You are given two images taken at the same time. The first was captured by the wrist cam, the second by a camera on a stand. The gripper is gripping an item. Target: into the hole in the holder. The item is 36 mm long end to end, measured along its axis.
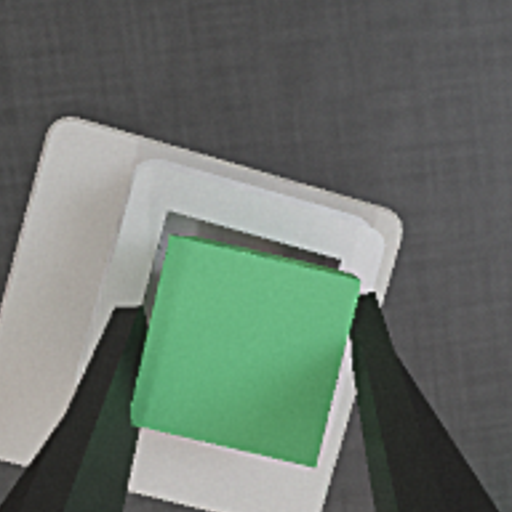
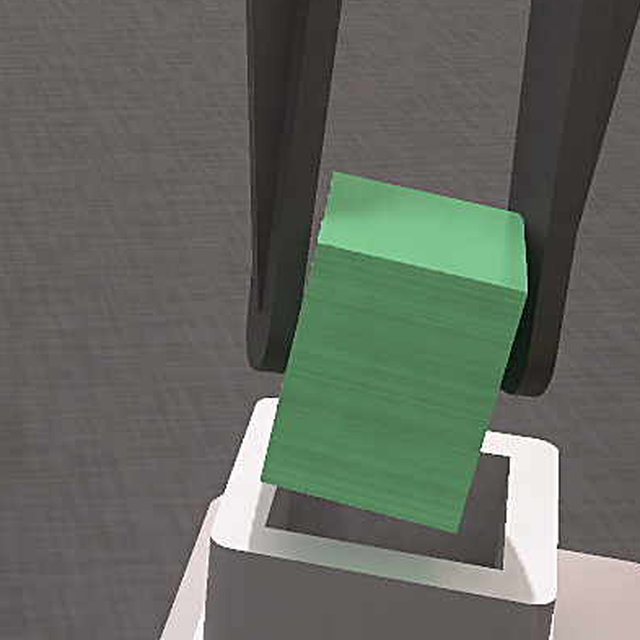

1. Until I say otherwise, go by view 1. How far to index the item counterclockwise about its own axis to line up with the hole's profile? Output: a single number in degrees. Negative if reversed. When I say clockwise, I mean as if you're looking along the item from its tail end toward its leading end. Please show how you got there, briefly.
Across its leading end, its midline runs from x=182, y=312 to x=333, y=348
Matched to the hole, that would run from x=182, y=309 to x=333, y=352
So it's rolled about 3° counterclockwise
=> -3
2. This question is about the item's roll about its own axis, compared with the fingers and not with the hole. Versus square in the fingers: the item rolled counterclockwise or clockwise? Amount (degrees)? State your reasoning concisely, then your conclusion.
Across its leading end, its midline runs from x=182, y=312 to x=333, y=348
Square in the fingers, that would run from x=180, y=335 to x=336, y=326
So it's rolled about 17° clockwise
=> 17° clockwise
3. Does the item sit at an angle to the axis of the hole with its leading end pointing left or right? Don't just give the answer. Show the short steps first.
Leading end at x=258, y=330
30 mm back along its center line: x=246, y=348
If it were straight, that would be at x=273, y=356
The difference has a component of 27.2 px left
At about 7.29 px/mm, that's 27.2 / 7.29 = 3.7 mm
Its tail end leans asin(3.7 / 30) = 7° that way, so its leading end points right
=> Right
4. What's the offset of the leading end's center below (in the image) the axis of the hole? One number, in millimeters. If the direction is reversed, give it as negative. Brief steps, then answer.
Leading end at x=258, y=330, hole at x=231, y=321
Gap along the axis ≈ 4.1 mm
Pushed straight in, it lands at x=256, y=327
Its miss has a component of 6.4 px down in the image
Scale that way ≈ 5.86 px/mm
Offset = 6.4 / 5.86 = 1.1 mm
=> 1.1
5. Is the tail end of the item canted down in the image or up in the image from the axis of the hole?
Up
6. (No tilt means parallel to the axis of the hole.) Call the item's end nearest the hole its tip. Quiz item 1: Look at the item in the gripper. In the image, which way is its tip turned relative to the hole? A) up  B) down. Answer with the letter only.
B
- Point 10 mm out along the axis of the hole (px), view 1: x=234, y=328
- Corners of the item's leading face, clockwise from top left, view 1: x=199, y=236, x=352, y=273, x=315, y=423, x=164, y=387
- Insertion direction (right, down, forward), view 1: [-0.11, -0.11, 0.99]
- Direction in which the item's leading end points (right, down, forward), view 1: [0.02, -0.08, 1.00]
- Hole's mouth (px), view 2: x=392, y=490
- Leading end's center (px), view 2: x=362, y=459
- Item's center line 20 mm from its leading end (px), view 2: x=396, y=332
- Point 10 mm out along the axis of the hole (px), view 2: x=399, y=426
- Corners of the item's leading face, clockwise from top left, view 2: x=280, y=392, x=458, y=438, x=456, y=534, x=259, y=481
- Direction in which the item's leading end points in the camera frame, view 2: [-0.14, 0.91, 0.39]
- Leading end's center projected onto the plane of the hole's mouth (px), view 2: x=360, y=485
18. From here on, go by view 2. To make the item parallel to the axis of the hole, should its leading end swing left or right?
Right
